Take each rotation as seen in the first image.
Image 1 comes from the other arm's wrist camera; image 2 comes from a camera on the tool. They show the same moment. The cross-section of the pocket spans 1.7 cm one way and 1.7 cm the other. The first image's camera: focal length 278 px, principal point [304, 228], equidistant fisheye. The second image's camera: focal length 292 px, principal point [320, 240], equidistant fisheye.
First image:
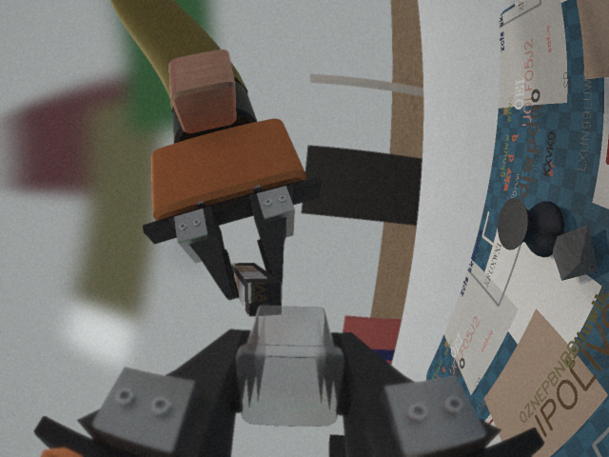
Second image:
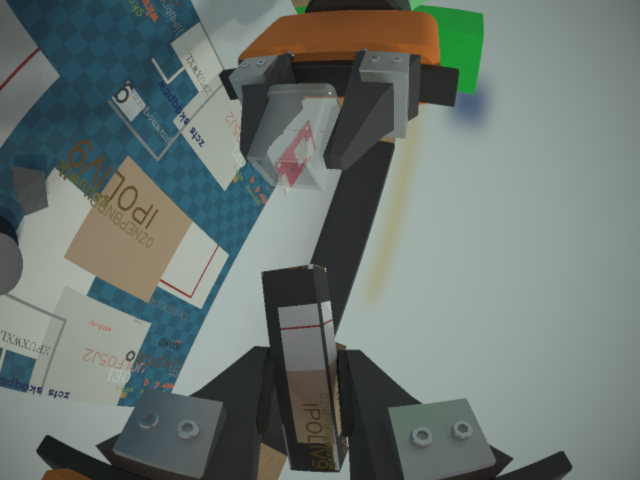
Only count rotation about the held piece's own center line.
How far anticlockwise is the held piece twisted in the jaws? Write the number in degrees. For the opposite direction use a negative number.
-17
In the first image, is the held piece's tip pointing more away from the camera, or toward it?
Toward
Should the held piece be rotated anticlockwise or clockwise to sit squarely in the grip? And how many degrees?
17 degrees anticlockwise
